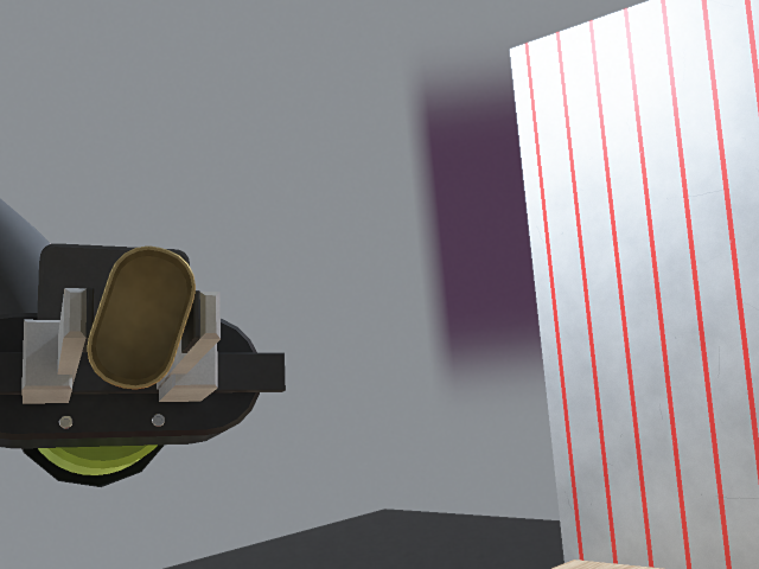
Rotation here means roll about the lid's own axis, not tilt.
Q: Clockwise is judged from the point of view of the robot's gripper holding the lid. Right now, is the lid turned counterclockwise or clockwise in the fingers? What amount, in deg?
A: counterclockwise, 16°
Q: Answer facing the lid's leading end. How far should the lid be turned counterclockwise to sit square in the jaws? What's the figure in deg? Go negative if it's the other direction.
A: 16
